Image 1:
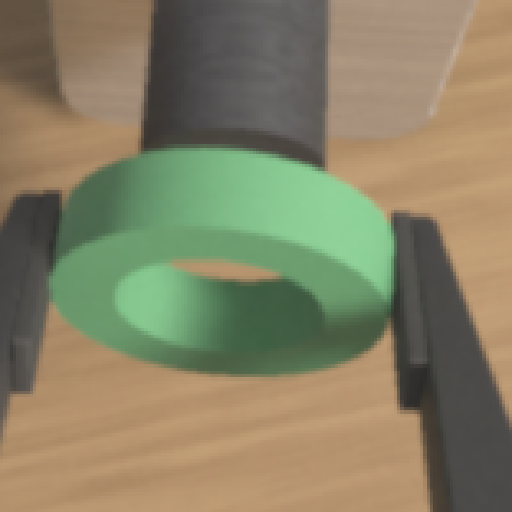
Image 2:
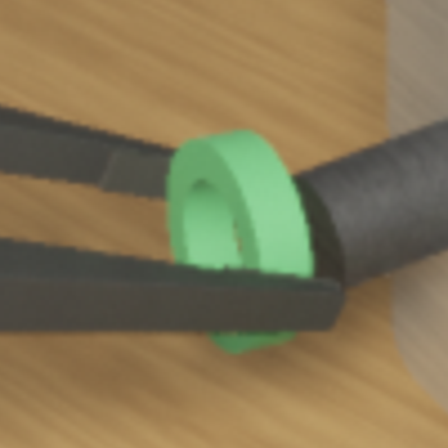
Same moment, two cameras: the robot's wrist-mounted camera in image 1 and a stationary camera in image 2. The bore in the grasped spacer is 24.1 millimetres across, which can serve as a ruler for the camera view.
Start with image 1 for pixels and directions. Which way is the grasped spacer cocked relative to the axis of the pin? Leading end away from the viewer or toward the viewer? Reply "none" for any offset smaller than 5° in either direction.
away
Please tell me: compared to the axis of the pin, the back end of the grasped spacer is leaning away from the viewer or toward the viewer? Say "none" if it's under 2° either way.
toward
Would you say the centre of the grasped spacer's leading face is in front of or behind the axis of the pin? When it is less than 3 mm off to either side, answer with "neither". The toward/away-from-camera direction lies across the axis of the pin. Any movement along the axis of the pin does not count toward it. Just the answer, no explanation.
in front
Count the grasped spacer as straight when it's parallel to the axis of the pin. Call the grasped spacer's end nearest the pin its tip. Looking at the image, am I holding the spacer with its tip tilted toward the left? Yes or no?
No
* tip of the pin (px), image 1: (232, 166)
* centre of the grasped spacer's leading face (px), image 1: (228, 233)
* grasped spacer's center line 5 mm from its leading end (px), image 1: (224, 271)
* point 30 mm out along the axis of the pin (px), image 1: (218, 409)
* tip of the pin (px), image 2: (311, 235)
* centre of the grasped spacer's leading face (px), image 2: (262, 236)
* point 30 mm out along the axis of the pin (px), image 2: (166, 290)
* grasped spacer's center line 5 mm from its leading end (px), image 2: (237, 241)
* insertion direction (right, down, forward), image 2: [0.83, -0.35, 0.43]
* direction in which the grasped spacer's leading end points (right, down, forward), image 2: [0.85, -0.22, 0.47]
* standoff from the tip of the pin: 10.2 mm
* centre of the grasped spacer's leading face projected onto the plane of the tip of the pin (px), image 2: (311, 218)
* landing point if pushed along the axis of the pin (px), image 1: (233, 154)
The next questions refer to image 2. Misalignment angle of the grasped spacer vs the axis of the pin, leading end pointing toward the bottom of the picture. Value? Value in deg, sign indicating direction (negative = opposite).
8
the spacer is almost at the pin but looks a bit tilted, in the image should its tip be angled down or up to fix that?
its tip should be angled up.
